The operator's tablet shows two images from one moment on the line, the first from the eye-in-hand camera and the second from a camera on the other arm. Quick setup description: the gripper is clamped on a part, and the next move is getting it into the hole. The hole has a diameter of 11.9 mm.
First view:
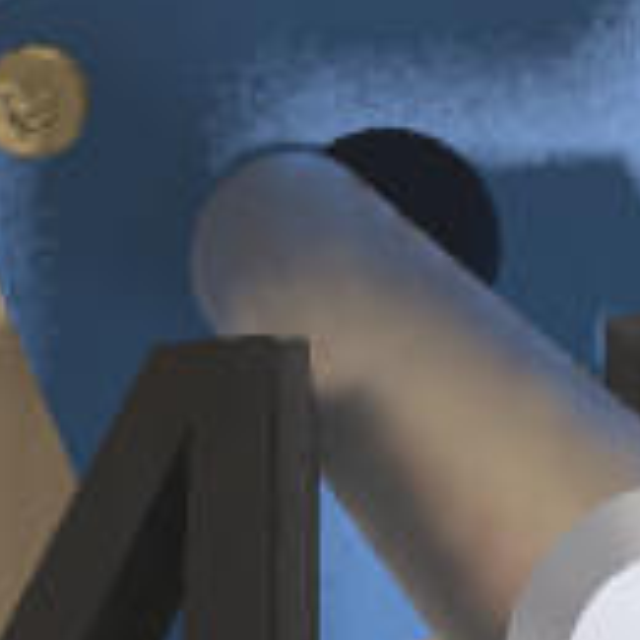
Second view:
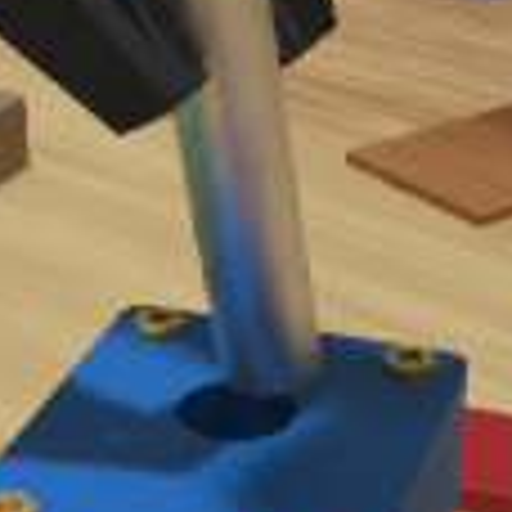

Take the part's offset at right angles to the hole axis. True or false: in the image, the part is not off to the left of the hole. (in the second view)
True
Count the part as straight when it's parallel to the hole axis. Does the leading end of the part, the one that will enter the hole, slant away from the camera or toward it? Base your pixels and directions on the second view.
away
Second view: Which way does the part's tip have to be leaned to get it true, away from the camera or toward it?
Toward
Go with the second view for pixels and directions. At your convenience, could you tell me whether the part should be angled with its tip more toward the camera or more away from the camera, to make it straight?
Toward
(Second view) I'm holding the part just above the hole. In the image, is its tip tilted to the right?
Yes
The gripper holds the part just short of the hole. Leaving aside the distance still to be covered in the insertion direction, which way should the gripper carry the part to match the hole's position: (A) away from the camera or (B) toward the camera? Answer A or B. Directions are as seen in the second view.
B
